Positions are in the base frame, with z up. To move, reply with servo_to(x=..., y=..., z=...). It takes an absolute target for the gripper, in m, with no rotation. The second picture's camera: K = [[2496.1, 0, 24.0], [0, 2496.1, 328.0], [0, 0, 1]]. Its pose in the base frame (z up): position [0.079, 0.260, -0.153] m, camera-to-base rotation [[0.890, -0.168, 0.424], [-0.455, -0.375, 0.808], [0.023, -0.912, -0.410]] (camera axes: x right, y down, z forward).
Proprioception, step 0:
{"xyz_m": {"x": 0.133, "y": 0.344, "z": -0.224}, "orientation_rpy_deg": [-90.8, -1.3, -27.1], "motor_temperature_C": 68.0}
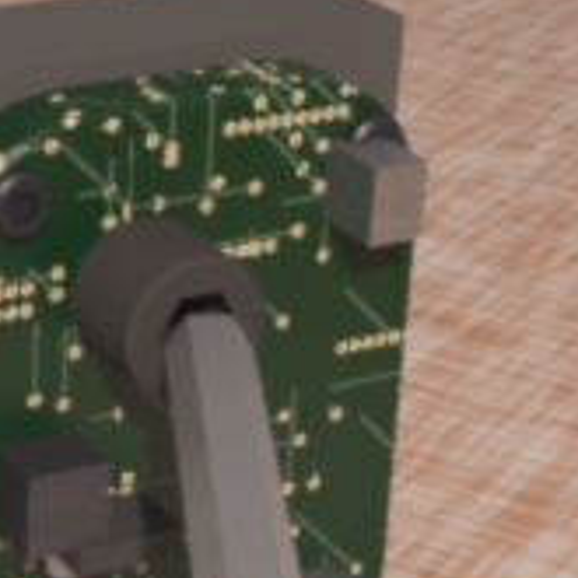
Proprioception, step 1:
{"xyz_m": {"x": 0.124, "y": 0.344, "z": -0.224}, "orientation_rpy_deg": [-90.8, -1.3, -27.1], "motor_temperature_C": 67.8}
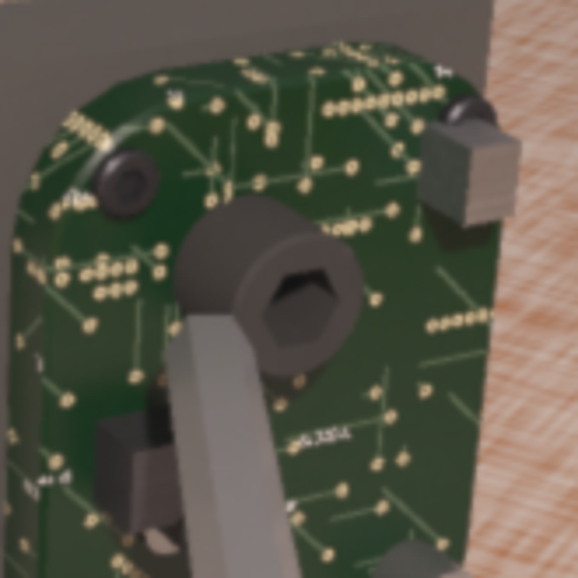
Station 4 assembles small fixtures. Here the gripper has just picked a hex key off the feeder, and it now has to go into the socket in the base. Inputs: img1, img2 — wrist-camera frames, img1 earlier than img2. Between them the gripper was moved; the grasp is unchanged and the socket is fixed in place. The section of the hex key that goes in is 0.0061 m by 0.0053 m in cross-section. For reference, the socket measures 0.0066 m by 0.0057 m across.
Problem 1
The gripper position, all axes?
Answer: {"x": 0.124, "y": 0.344, "z": -0.224}
